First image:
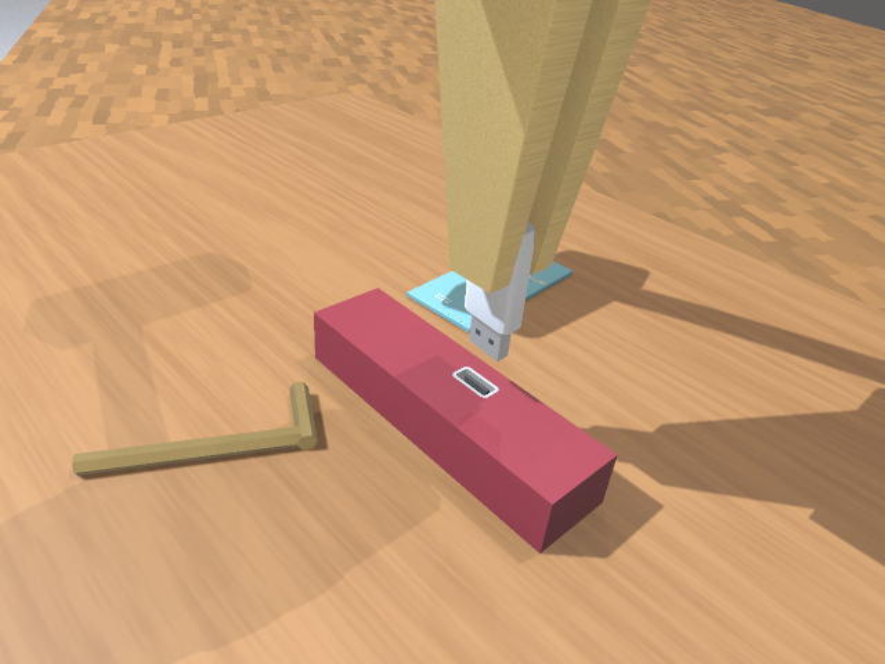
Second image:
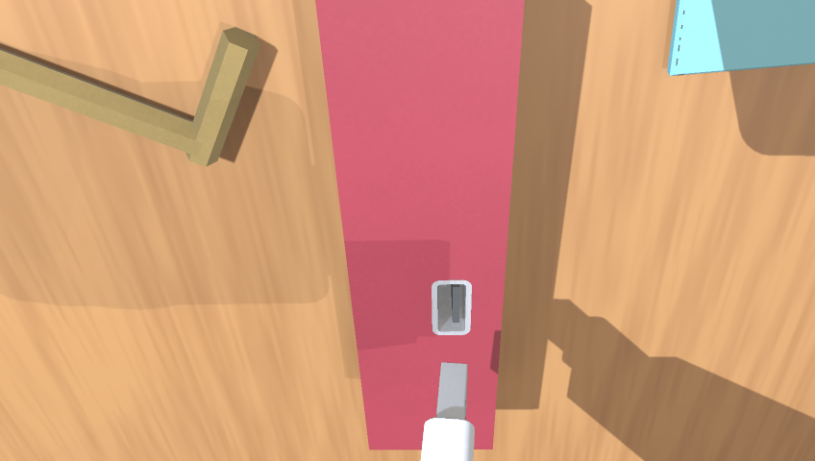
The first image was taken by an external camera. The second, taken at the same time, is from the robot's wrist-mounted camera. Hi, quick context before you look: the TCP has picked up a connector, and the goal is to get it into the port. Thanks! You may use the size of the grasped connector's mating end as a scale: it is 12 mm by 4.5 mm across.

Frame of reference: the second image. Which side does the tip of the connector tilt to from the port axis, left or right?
right
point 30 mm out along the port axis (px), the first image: [486, 299]
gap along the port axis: 14.8 mm
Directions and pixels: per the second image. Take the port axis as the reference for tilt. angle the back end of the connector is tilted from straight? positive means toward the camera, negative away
-3°
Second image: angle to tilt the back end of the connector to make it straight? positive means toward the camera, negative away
+3°
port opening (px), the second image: [451, 308]
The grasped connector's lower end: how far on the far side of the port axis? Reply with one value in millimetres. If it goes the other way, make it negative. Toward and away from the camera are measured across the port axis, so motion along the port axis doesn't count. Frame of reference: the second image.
3.1
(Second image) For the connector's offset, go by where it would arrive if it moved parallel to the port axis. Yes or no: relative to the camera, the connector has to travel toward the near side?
Yes
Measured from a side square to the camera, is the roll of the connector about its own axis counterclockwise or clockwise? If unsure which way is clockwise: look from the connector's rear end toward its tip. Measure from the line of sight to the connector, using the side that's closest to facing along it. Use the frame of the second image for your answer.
counterclockwise
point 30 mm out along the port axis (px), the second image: [457, 448]
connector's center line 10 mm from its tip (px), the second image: [450, 433]
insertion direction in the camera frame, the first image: [-0.07, 0.82, 0.57]
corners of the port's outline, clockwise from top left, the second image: [437, 284], [466, 284], [465, 331], [437, 331]
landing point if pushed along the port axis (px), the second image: [451, 319]
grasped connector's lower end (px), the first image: [488, 348]
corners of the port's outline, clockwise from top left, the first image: [455, 374], [467, 368], [496, 389], [484, 396]
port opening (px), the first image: [475, 381]
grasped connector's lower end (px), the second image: [454, 382]
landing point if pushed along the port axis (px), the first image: [482, 387]
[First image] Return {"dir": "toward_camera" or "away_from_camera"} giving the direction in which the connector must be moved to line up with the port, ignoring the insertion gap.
{"dir": "away_from_camera"}
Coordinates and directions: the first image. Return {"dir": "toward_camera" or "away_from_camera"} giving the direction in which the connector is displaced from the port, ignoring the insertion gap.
{"dir": "toward_camera"}
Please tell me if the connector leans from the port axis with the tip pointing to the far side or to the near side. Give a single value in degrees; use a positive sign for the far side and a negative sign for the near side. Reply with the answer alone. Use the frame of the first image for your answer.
6
